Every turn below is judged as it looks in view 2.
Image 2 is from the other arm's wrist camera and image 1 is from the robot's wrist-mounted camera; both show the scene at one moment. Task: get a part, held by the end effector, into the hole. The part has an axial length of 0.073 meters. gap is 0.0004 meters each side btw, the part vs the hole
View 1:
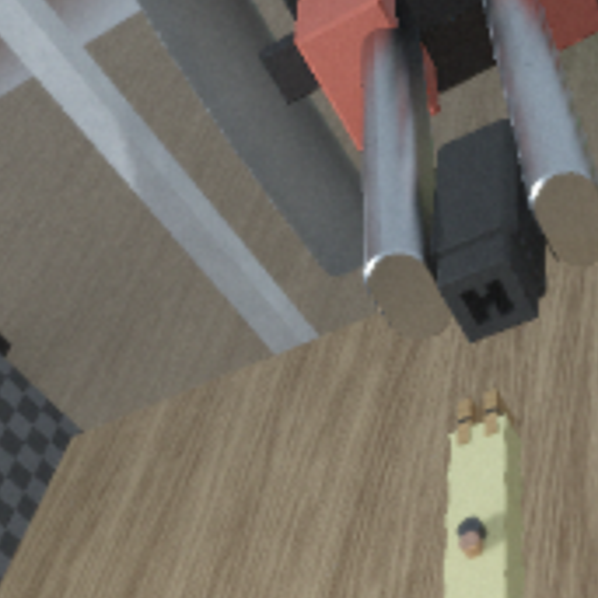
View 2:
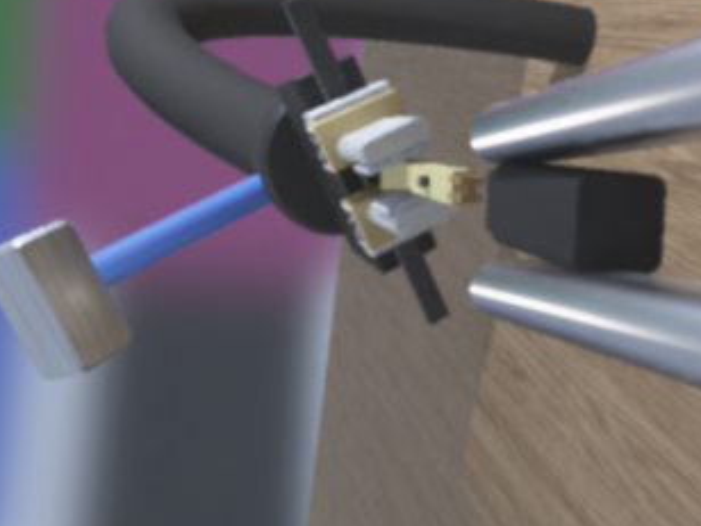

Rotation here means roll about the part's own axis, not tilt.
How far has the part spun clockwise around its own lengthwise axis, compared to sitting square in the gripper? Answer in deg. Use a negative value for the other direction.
25.8
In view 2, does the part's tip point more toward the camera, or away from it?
Toward
